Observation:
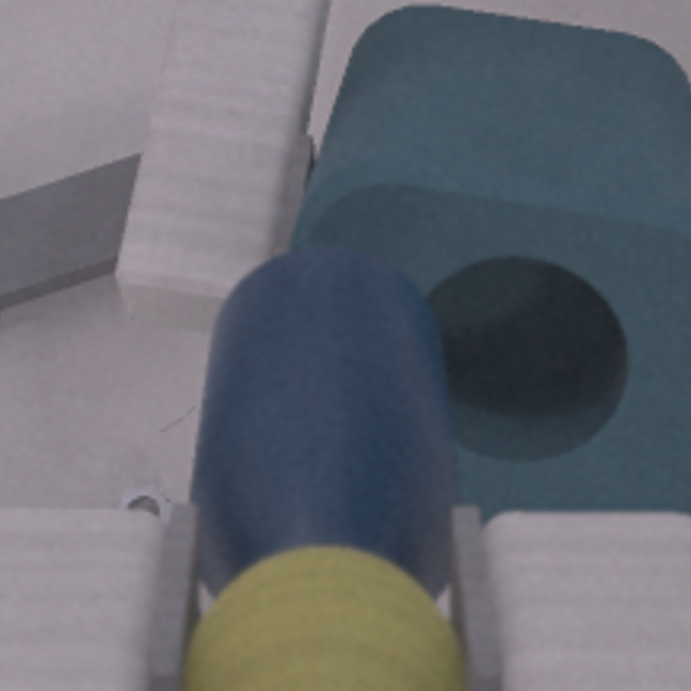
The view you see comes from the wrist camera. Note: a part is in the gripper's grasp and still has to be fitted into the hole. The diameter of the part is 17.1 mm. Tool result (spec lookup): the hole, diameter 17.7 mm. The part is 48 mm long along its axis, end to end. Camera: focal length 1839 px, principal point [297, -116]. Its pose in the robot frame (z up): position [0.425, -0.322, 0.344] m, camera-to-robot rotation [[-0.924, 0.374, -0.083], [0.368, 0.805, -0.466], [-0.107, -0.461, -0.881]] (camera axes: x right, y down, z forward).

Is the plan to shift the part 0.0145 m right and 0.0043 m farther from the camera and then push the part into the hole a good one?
No. Swing the part's rear end 6° left, pivoting on its leading end. Then make that move, and push it straight in.
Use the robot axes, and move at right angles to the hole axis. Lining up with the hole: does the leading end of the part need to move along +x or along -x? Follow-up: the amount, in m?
0.0106 m -x
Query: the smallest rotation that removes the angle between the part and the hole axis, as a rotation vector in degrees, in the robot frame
[2, 4, -4]
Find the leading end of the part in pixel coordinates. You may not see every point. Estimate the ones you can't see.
[325, 351]
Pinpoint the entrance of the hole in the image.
[516, 360]
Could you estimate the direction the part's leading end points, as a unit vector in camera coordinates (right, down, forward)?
[0.02, -0.21, 0.98]
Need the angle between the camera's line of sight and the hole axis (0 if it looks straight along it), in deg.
26
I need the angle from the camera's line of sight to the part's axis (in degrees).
26
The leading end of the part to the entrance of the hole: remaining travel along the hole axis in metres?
0.0120 m
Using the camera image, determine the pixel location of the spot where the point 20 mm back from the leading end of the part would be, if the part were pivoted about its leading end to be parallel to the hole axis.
[290, 494]
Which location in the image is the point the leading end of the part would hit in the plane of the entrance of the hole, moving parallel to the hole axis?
[342, 283]
